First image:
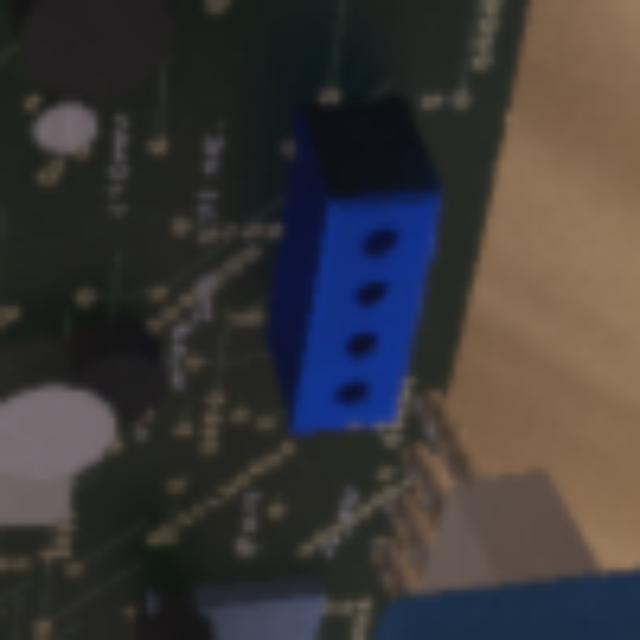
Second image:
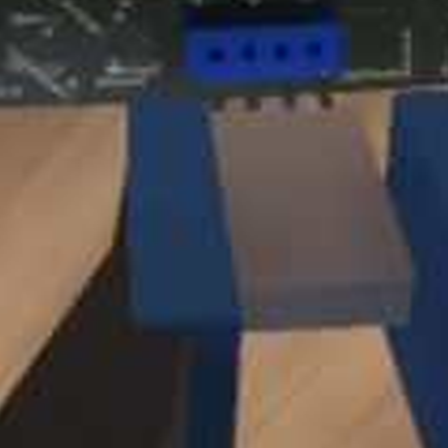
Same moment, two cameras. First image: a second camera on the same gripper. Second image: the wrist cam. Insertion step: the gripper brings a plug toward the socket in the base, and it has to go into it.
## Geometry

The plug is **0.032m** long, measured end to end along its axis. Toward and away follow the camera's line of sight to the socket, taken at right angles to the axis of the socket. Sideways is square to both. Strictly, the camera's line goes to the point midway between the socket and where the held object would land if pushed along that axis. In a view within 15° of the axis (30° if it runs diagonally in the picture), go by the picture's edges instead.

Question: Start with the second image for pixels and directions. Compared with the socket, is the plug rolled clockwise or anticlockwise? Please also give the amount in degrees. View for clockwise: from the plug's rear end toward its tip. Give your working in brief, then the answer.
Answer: Across its tip, its midline runs from (208, 91) to (327, 88)
Matched to the socket, that would run from (208, 93) to (327, 86)
So it's rolled about 2° clockwise
Answer: clockwise, 2°
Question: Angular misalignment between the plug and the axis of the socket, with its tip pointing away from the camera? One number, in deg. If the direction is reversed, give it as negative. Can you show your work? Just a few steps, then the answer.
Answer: Tip at (268, 90)
30 mm back along its center line: (312, 290)
If it were straight, that would be at (312, 251)
The difference has a component of 39.4 px further from the camera
At about 10.67 px/mm, that's 39.4 / 10.67 = 3.7 mm
Its rear end leans asin(3.7 / 30) = 7° that way, so its tip points nearer to the camera
Answer: -7
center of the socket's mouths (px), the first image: (367, 322)
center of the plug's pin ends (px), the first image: (404, 478)
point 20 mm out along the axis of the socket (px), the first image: (466, 628)
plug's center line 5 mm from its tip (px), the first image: (442, 554)
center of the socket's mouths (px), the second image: (266, 53)
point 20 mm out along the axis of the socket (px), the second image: (290, 138)
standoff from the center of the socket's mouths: 9.9 mm
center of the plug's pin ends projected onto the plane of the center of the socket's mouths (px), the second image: (257, 51)
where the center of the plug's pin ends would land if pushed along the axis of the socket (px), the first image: (359, 335)
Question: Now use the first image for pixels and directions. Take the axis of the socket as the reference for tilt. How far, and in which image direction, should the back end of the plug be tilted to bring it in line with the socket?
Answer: 7° to the left
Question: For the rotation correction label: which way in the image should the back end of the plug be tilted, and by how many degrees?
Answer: Left, 7°
